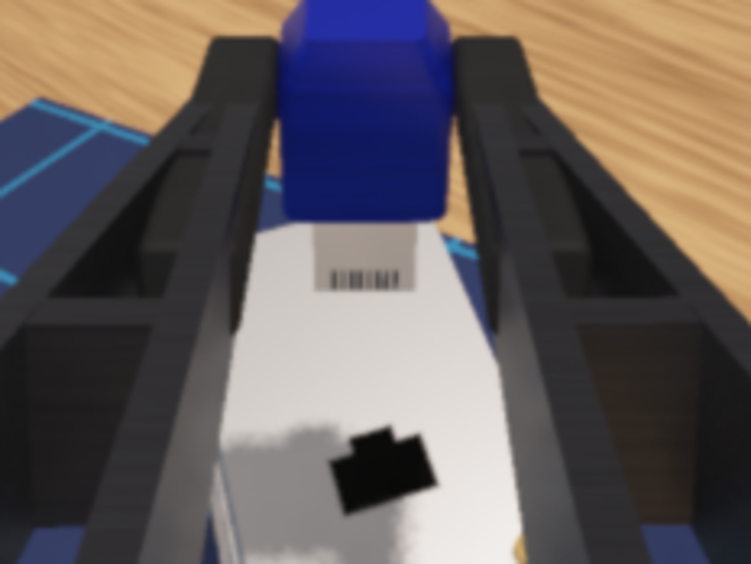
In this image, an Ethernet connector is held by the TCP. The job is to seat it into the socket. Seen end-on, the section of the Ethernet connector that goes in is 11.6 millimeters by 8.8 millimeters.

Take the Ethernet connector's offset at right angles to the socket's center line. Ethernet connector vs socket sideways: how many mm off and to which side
2 mm, left
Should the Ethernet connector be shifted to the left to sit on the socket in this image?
No
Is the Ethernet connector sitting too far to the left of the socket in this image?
Yes
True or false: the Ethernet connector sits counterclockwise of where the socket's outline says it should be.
False.
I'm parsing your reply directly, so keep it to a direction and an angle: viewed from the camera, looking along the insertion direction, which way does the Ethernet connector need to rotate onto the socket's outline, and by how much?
counterclockwise 17°
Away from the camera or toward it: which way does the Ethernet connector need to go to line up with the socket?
toward
